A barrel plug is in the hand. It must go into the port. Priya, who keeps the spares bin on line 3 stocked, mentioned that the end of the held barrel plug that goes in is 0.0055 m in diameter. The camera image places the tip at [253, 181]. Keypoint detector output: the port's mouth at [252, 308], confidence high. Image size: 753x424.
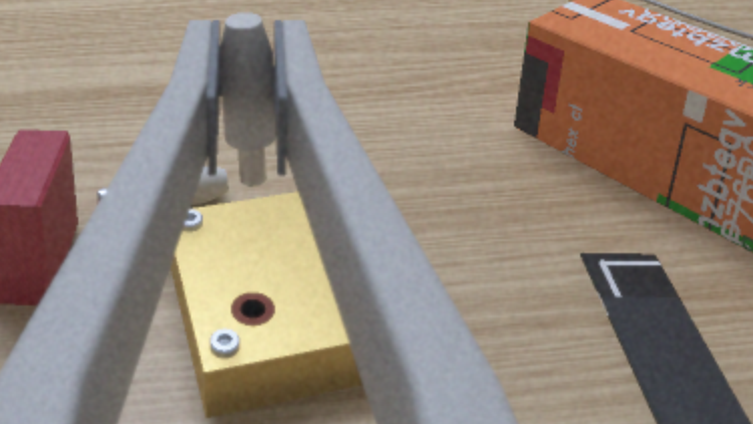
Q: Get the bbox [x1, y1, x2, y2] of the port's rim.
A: [240, 299, 265, 318]
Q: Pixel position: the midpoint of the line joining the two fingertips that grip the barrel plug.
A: [246, 55]
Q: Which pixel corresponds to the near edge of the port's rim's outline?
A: [252, 318]
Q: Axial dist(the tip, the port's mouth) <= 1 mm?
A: no
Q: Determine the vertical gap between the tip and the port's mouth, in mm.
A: 37 mm
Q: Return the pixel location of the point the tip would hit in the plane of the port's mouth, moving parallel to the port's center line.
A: [252, 319]
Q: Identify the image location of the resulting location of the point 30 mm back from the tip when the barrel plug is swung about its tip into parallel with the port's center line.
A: [253, 52]
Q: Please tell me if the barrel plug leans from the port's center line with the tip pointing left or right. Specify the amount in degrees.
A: right, 3.0°
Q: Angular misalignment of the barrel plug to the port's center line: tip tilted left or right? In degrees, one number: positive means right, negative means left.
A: 3.0
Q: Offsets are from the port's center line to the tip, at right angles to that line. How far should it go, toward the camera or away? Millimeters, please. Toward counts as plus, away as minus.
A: -3 mm
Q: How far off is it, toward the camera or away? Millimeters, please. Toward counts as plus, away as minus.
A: +3 mm
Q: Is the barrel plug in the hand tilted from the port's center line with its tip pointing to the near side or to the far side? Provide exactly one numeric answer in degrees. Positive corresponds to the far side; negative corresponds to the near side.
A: -1.1
